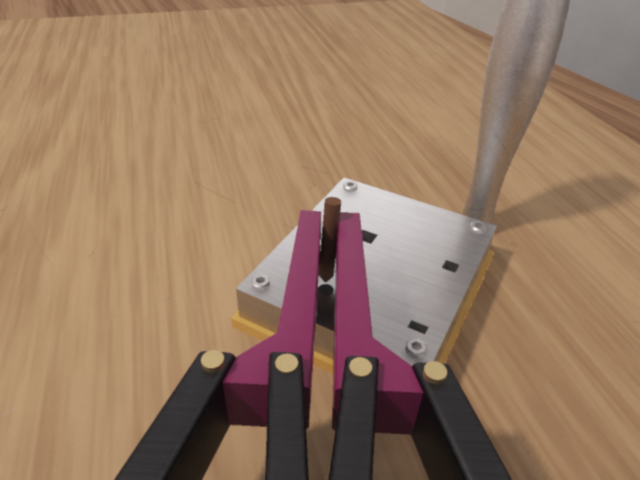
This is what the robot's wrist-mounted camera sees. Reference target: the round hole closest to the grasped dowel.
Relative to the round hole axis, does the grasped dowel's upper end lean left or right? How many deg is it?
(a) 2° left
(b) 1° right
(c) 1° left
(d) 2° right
d
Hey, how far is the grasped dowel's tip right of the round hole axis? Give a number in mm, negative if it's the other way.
0
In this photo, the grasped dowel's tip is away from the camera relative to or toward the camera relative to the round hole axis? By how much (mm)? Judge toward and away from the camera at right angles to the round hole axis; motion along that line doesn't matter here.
Away, 2 mm
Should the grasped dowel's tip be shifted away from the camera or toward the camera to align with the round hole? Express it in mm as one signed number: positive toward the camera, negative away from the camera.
2
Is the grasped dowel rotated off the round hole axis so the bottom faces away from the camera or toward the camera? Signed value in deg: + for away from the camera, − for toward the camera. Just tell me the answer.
-5
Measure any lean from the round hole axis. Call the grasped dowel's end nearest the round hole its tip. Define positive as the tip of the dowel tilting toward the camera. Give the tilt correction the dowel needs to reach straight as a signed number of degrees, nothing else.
-5
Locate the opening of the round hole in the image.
[325, 289]
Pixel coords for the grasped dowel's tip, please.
[325, 281]
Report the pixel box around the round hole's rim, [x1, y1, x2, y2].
[317, 283, 333, 295]
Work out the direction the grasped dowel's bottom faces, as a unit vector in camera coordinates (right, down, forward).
[-0.07, 0.82, 0.57]
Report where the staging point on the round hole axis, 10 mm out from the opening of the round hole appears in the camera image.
[326, 265]
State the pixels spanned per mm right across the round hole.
3.2
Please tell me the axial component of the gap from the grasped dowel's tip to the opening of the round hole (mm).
1 mm
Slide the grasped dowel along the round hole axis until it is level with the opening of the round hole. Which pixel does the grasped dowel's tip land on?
[325, 284]
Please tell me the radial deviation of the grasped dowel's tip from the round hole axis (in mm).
2 mm
